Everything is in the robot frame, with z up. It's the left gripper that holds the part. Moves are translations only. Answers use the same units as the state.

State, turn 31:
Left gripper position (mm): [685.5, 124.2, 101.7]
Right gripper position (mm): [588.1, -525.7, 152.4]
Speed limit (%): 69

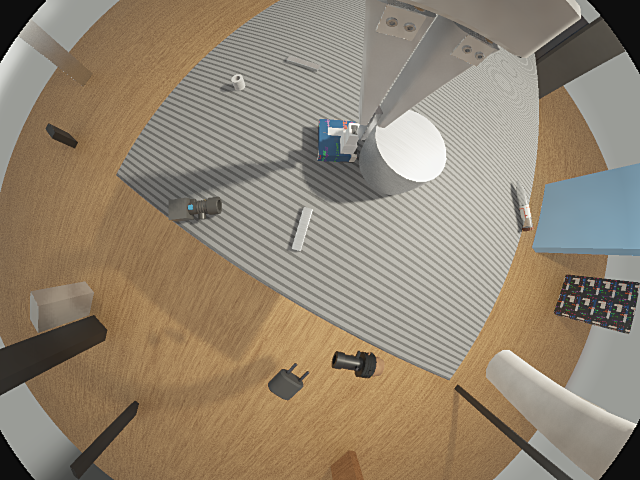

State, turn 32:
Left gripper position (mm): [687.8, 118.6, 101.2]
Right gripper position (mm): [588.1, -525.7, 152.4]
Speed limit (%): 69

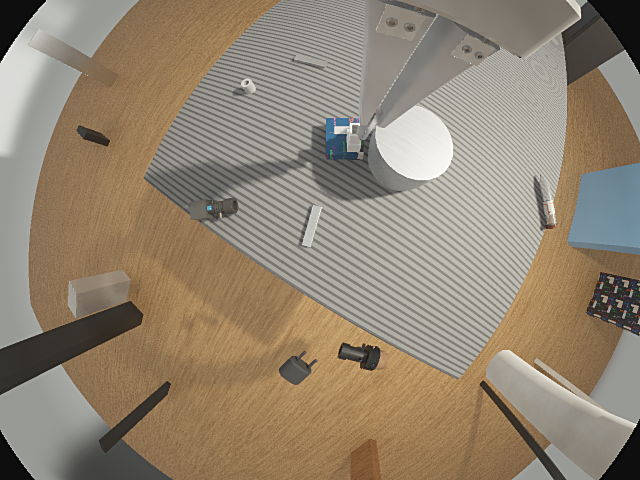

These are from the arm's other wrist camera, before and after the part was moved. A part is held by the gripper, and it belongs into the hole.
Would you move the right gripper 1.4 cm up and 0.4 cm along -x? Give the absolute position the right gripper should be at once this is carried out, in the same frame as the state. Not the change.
[584.1, -525.7, 166.4]
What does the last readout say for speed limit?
69%
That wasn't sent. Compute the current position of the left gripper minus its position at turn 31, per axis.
[2.3, -5.6, -0.5]
